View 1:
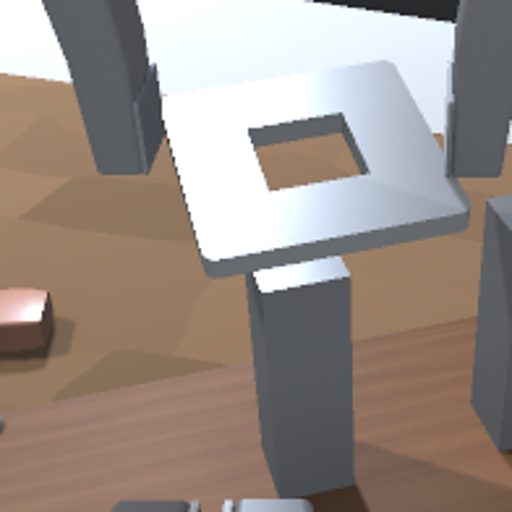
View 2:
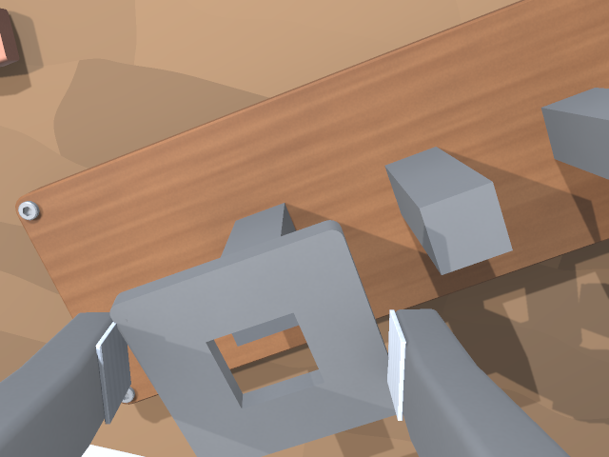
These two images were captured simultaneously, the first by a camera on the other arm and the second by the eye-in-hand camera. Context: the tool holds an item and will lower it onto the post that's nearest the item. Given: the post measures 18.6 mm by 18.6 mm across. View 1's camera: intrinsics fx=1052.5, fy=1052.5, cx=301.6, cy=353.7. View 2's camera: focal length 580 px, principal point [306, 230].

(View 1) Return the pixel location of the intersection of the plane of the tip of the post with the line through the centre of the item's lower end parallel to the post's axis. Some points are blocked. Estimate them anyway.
[311, 263]
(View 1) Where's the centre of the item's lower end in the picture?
[307, 170]
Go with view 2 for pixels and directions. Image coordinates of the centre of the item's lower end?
[266, 348]
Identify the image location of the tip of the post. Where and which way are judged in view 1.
[294, 259]
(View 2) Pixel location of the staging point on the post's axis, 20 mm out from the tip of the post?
[250, 339]
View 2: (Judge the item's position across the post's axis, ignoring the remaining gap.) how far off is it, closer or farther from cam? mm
farther, 1 mm
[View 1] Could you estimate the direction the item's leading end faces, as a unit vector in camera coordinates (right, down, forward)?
[0.02, 0.65, 0.76]
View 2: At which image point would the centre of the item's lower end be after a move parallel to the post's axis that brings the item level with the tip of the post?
[271, 308]
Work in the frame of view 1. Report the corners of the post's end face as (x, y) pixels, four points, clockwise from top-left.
[241, 243], [325, 228], [350, 275], [261, 292]
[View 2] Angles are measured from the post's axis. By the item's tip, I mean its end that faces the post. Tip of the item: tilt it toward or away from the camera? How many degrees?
Away, 9°
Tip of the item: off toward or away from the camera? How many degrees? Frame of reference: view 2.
Toward, 9°
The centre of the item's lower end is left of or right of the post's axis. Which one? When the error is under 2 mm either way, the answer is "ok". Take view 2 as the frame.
Right
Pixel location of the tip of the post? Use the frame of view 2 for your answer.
[257, 304]
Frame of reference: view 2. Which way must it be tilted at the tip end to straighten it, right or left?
right
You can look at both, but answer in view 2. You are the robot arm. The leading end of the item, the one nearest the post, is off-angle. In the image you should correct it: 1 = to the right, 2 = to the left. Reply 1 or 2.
1
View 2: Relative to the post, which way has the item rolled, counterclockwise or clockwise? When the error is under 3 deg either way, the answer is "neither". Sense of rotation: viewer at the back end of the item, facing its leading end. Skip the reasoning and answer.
neither
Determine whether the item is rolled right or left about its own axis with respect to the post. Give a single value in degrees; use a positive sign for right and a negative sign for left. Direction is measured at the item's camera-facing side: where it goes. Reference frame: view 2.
0
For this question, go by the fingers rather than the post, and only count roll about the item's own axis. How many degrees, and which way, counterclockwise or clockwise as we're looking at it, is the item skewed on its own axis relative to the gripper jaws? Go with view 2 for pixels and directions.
20 degrees counterclockwise
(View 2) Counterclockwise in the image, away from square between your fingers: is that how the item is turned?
Yes
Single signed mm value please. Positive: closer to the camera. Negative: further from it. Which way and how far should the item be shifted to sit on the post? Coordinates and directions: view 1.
-2
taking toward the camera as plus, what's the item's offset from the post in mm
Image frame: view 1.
+2 mm
